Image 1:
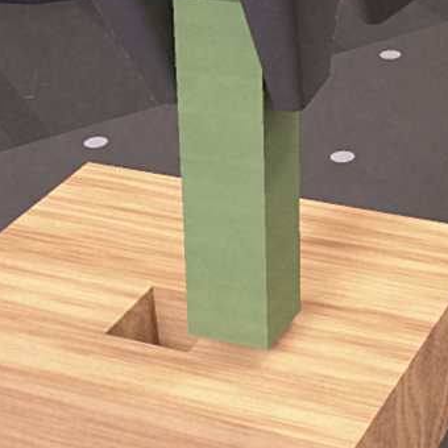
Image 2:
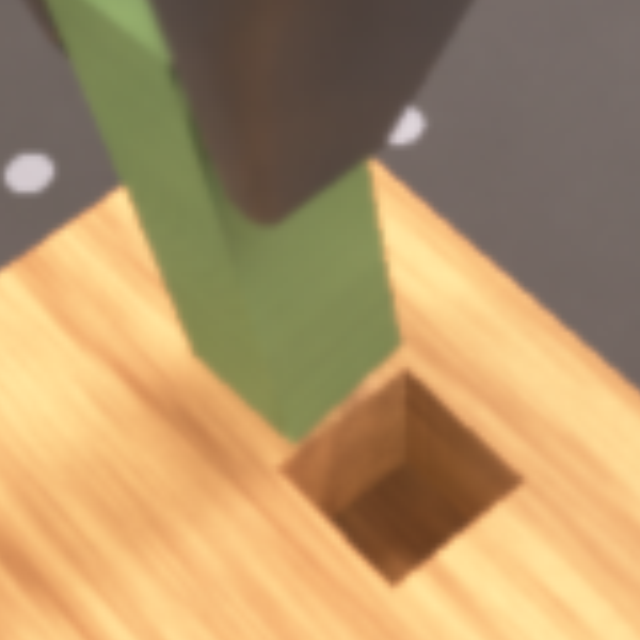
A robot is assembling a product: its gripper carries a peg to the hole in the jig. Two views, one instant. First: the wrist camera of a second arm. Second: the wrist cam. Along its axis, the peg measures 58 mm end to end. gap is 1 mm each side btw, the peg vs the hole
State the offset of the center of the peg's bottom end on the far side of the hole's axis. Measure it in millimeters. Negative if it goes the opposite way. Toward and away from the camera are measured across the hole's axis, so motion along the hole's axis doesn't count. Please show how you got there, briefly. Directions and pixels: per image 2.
Image 2: leading end at [296, 350], hole at [399, 474]
Image 1: leading end at [245, 322], hole at [169, 317]
Let g be the gap along the axis, d the offset away from image 2's camera, and s the offset to the right in image 2
s ≈ -8.9 mm
In image 2 it looks 11.8 mm out along the axis: 0.46 g + 0.89 d + 0.06 s = 11.8
In image 1 it looks -2.5 mm out along the axis: 0.84 g - 0.51 d - 0.17 s = -2.5
Solving: g = 2.8 mm, d = 12.4 mm
Answer: 12.4
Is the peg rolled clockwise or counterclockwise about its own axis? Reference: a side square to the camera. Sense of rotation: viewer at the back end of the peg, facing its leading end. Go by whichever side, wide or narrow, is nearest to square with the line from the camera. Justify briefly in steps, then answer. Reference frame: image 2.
Across its leading end, its midline runs from [241, 400] to [349, 301]
Square to the camera, that would run from [224, 371] to [368, 329]
So it's rolled about 29° counterclockwise
Answer: Counterclockwise
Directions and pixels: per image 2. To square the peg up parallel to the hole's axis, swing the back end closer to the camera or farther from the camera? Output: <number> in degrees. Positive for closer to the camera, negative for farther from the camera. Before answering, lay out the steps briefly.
If it were straight, the peg would be seen about 32° from end-on
It's seen about 29° from end-on
Its back end leans 32 - 29 = 3° closer to the camera, so its leading end points farther from the camera
Answer: -3
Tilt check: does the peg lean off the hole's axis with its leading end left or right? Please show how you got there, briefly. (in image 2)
Leading end at [296, 350]
20 mm back along its center line: [263, 240]
If it were straight, that would be at [282, 228]
The difference has a component of 19.6 px left
At about 11.78 px/mm, that's 19.6 / 11.78 = 1.7 mm
Its back end leans asin(1.7 / 20) = 5° that way, so its leading end points right
Answer: Right
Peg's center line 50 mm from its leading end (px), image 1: [237, 37]
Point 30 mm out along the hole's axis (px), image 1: [150, 164]
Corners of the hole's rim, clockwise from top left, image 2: [275, 467], [406, 367], [526, 480], [392, 589]
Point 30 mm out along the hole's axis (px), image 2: [398, 296]
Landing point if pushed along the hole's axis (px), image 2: [297, 365]
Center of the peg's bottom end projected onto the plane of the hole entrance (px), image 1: [246, 336]
